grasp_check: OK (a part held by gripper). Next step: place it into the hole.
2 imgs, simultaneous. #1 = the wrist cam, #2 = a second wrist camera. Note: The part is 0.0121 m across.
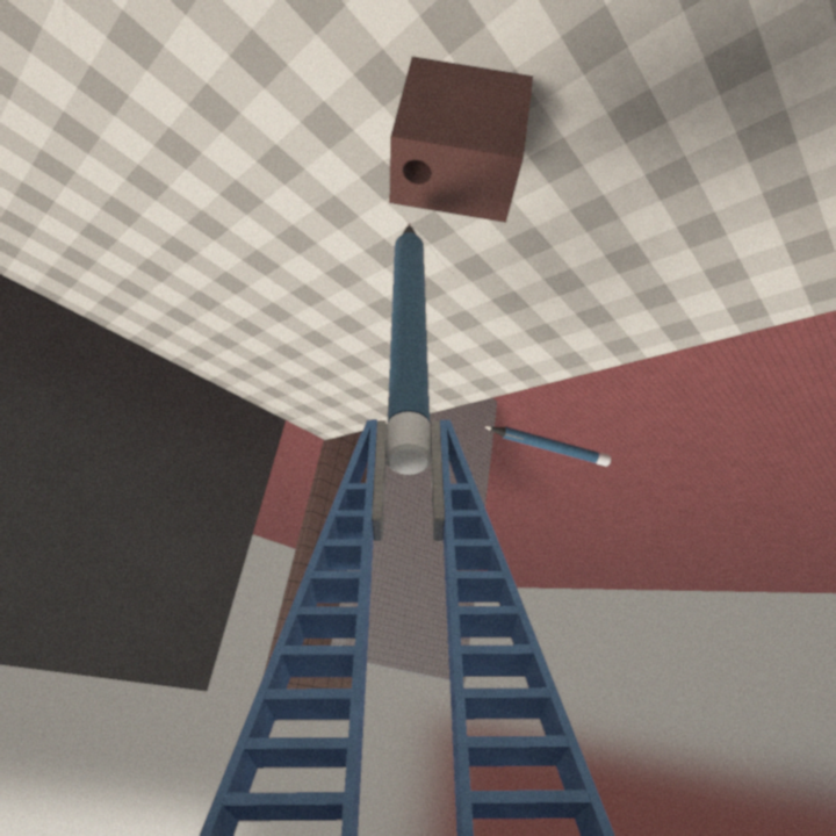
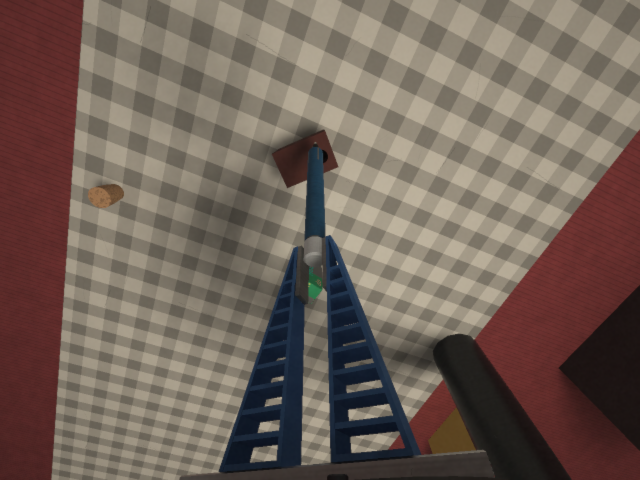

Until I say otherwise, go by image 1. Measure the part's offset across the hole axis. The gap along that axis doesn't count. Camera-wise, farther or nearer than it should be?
Farther
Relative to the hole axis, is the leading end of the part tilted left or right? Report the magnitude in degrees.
Left, 6°
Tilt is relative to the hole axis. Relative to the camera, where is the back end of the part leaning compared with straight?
Toward the camera
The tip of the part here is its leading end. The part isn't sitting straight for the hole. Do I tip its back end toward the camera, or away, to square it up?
Away
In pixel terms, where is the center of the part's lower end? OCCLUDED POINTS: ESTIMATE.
[409, 224]
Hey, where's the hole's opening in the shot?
[417, 172]
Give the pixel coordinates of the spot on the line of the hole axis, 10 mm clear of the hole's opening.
[413, 189]
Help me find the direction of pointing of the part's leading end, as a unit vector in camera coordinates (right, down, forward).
[-0.01, -0.70, 0.71]
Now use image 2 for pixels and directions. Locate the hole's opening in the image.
[321, 156]
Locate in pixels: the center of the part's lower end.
[315, 142]
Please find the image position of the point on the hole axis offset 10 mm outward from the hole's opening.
[321, 158]
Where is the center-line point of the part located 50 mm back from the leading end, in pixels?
[315, 173]
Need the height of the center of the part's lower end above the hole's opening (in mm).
15.0 mm
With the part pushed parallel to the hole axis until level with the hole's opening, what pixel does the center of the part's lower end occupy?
[315, 141]
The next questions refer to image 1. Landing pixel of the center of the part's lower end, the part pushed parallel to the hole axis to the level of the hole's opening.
[414, 198]
